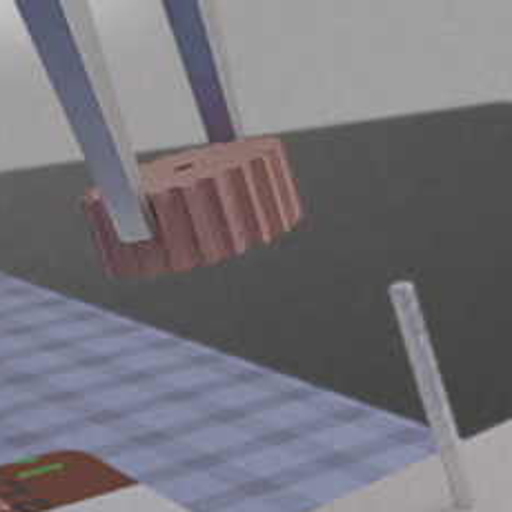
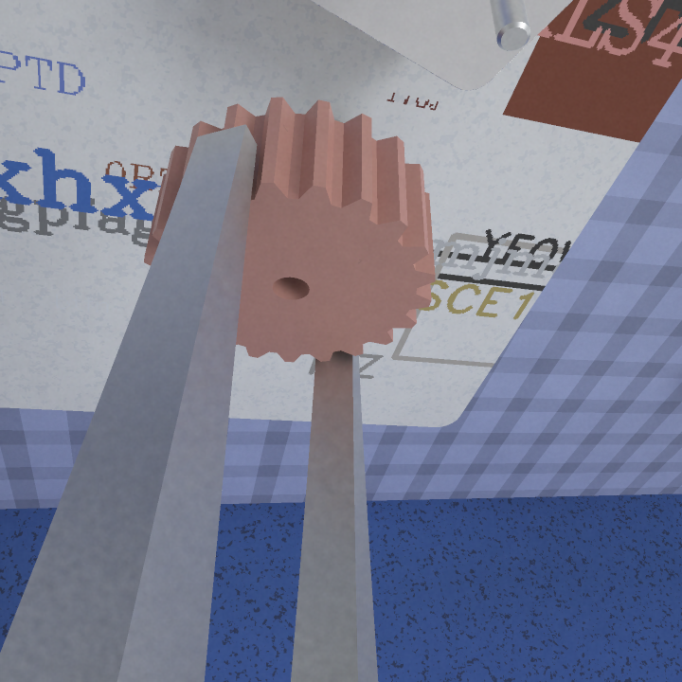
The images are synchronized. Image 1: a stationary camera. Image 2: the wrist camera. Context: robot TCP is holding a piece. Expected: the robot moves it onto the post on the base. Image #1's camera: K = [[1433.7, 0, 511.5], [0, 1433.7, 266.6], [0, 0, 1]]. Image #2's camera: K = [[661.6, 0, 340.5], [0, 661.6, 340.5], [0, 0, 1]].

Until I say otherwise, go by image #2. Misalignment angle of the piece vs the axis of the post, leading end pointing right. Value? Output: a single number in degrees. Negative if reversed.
1
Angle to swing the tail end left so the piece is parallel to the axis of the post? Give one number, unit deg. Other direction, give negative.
-1
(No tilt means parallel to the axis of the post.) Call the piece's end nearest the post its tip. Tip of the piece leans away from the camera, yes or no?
Yes
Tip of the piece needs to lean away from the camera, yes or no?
No
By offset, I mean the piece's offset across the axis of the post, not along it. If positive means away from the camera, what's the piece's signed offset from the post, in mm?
+13.0 mm
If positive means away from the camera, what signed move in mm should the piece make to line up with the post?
-13.0 mm
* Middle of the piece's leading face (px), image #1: (204, 241)
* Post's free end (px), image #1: (400, 285)
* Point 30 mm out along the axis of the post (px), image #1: (361, 157)
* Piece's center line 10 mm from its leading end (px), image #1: (190, 198)
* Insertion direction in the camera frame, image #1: [0.25, 0.91, 0.34]
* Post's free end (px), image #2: (514, 39)
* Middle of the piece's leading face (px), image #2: (297, 208)
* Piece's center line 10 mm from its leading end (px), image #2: (293, 254)
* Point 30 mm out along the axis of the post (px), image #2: (542, 181)
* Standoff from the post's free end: 19.6 mm
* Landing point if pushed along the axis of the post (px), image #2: (300, 125)
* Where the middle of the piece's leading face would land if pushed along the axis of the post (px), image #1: (232, 321)
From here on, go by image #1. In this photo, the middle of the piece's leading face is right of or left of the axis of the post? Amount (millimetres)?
37.4 mm left
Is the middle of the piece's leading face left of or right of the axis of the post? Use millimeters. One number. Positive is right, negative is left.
-37.4
